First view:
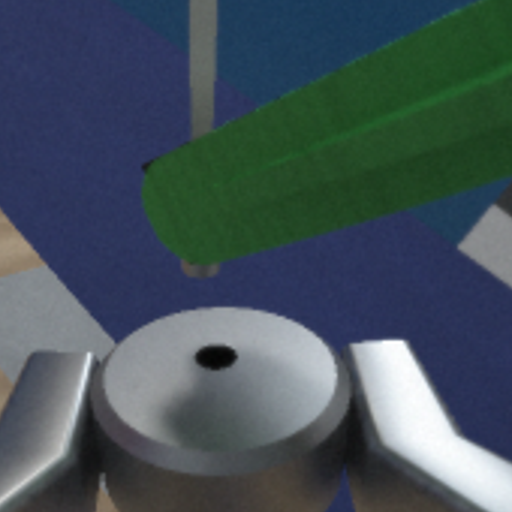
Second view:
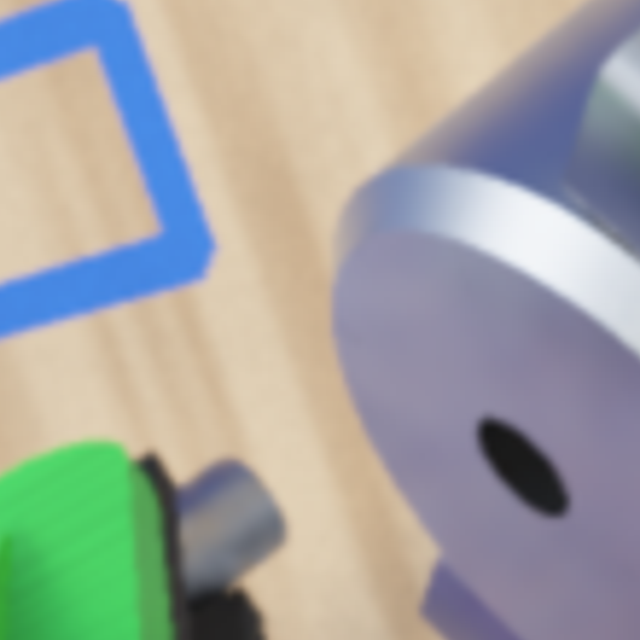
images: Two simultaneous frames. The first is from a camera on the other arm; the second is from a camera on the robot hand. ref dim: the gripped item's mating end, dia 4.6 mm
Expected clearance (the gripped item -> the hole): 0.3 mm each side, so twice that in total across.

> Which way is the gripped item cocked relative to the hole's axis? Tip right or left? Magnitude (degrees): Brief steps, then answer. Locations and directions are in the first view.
Tip at (201, 270)
30 mm back along its center line: (202, 30)
If it were straight, that would be at (191, 33)
The difference has a component of 11.7 px right
At about 8.93 px/mm, that's 11.7 / 8.93 = 1.3 mm
Its tail end leans asin(1.3 / 30) = 2° that way, so its tip points left
Answer: Left, 2 degrees
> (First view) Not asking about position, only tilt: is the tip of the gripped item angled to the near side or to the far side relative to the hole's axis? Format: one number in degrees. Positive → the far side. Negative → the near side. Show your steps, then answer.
If it were straight, the gripped item would be seen about 59° from end-on
It's seen about 63° from end-on
Its tail end leans 63 - 59 = 4° to the far side, so its tip points to the near side
Answer: -4
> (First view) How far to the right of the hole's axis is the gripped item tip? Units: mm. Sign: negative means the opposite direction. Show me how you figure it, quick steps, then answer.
Tip at (201, 270), hole at (216, 356)
Gap along the axis ≈ 8.7 mm
Pushed straight in, it lands at (203, 326)
Its miss has a component of 11.2 px left
Scale that way ≈ 7.88 px/mm
Offset = 11.2 / 7.88 = 1.4 mm
Answer: -1.4
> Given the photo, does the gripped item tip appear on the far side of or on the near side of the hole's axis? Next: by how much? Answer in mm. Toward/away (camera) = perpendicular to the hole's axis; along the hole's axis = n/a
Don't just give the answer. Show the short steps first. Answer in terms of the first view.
The first view: tip at (201, 270), hole at (216, 356)
The second view: tip at (253, 500), hole at (522, 467)
Let g be the gap along the axis, d the offset away from the first view's camera, and s the offset to the right in the first view
s ≈ -1.4 mm
In the first view it looks 11.0 mm out along the axis: 0.79 g + 0.61 d + 0.01 s = 11.0
In the second view it looks -6.3 mm across the axis (down is positive): -0.97 d - 0.23 s = -6.3
Solving: g = 8.7 mm, d = 6.8 mm
Answer: Far side, 6.8 mm
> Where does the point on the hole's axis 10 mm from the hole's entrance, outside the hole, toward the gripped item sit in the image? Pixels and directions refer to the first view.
(213, 289)
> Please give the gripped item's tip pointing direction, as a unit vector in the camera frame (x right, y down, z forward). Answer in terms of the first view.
[-0.01, 0.97, 0.25]
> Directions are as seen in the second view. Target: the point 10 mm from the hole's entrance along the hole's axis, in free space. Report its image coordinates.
(350, 619)
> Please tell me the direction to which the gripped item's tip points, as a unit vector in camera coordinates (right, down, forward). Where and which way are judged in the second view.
[0.77, -0.55, 0.33]
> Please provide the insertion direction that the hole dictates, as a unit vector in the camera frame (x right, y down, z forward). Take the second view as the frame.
[0.73, -0.61, 0.31]
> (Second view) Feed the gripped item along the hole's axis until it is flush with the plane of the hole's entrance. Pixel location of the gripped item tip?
(401, 375)
